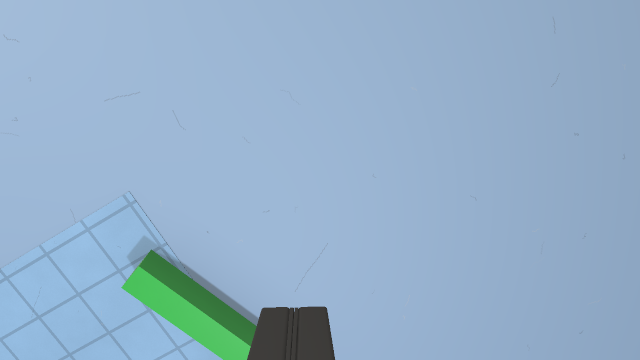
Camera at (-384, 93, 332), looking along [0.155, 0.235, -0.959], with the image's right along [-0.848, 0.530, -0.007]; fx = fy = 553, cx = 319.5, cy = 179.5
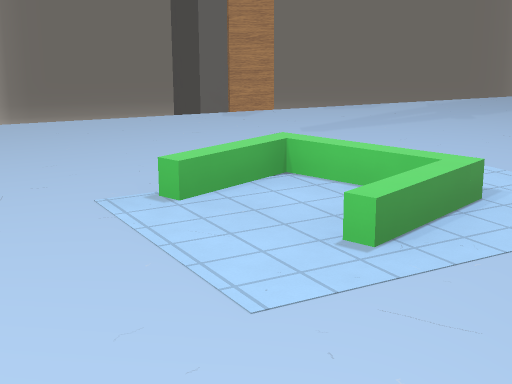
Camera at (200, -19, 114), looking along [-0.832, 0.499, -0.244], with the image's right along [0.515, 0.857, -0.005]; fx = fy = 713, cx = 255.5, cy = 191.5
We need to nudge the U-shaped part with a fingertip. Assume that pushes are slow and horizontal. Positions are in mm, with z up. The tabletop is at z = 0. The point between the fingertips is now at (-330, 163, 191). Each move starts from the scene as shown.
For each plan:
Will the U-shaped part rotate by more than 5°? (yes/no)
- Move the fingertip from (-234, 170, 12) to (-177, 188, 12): yes
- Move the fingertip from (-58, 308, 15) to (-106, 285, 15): no
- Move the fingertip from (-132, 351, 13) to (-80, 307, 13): yes
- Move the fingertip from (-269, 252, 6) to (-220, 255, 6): no
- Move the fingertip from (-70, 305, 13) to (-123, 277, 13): no
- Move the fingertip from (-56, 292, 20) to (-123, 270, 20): no
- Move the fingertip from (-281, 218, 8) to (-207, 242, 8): no
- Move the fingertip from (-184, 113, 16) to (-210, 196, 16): yes
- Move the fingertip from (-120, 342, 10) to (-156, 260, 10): yes
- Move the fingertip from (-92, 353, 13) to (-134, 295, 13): yes
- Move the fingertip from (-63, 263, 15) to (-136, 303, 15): yes
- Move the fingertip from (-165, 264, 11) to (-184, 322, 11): no
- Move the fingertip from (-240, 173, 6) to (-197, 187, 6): yes
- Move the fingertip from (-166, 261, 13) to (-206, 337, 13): no
